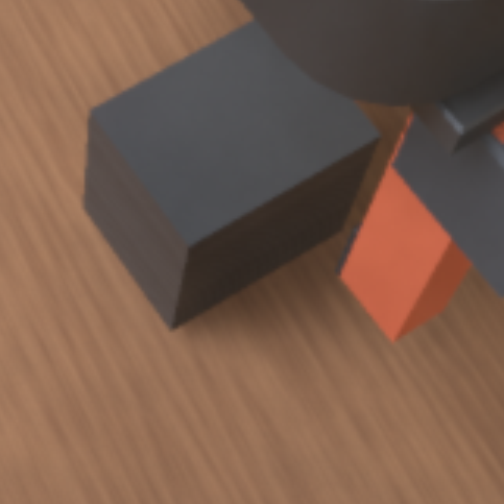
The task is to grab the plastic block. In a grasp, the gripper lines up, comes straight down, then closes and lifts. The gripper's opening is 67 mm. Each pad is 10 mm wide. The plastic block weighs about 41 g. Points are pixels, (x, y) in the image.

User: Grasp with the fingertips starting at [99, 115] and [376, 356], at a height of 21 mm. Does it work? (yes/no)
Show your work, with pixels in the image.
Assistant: Way in: clear.
The fingers overlap it by 16 mm from their tips.
Width at the pads: 30 mm
Once gripped, the pads press on it head-on.
Weight: about 41 g
Center of mass: [222, 174], 8 mm horizontally from the middle of where it's gripped
The pads can hold that.
Answer: yes
